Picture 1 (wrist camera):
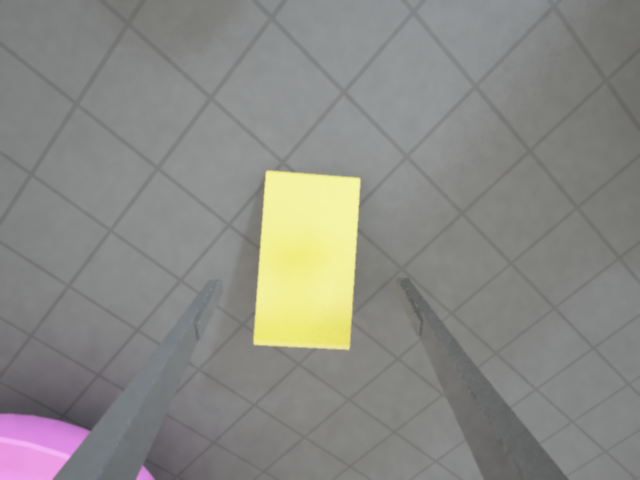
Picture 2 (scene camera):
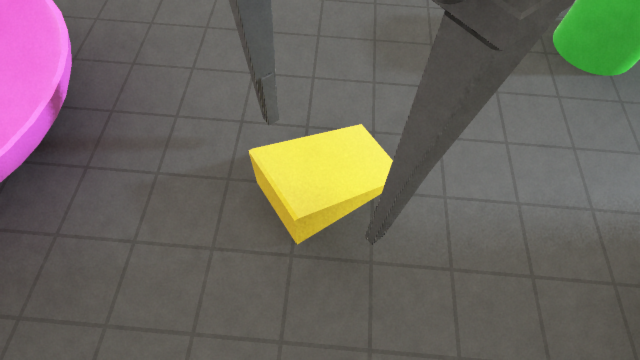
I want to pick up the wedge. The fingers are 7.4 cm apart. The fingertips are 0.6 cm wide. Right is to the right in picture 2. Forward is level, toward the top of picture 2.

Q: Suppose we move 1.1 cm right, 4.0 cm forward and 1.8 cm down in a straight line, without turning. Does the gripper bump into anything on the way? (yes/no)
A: yes
